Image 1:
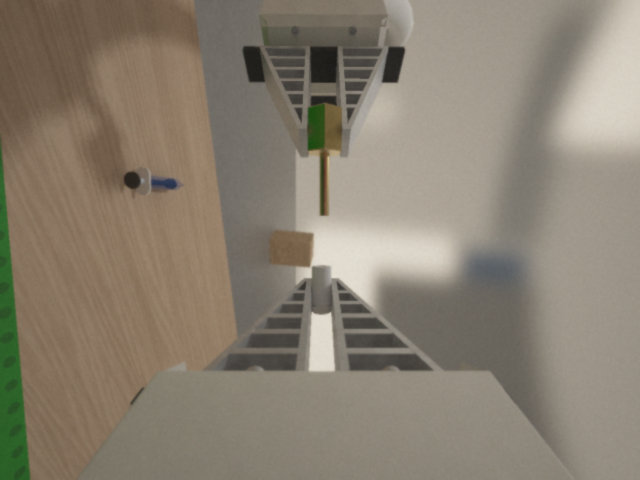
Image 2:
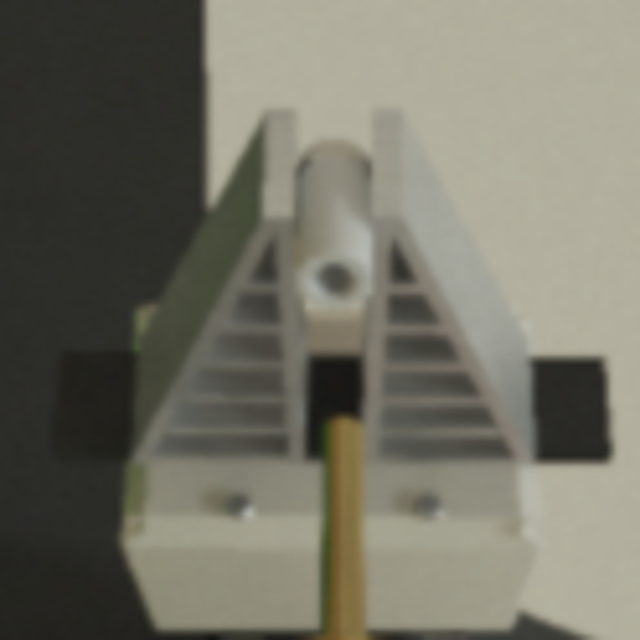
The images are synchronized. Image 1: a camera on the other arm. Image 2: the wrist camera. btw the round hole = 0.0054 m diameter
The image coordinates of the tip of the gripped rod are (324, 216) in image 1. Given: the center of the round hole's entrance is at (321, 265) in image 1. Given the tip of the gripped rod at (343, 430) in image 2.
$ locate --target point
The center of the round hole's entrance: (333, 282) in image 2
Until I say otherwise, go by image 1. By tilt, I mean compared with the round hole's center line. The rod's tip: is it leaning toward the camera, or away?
away

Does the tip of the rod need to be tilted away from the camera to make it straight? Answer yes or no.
no

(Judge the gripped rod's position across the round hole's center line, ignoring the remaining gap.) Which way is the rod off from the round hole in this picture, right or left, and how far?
Right, 1.4 mm

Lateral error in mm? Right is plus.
1.4 mm

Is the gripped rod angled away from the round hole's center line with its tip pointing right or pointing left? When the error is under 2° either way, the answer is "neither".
neither

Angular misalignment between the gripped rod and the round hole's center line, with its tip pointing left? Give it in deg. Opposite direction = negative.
+0.2

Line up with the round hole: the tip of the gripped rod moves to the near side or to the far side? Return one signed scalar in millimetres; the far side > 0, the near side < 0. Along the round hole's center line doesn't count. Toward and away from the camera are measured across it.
0.0
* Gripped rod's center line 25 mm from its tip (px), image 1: (324, 166)
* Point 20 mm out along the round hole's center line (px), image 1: (321, 227)
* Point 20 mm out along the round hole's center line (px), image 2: (331, 395)
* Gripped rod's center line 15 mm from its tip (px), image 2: (343, 538)
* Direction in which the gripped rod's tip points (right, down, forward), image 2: [-0.01, -0.82, 0.57]
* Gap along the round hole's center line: 25.7 mm
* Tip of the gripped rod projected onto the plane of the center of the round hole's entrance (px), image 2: (343, 282)
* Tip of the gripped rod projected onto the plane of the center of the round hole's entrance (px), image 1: (324, 265)

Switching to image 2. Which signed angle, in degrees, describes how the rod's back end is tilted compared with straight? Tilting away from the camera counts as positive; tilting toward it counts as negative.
+5.3°

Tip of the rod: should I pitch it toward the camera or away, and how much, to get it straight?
Away, 5.3°
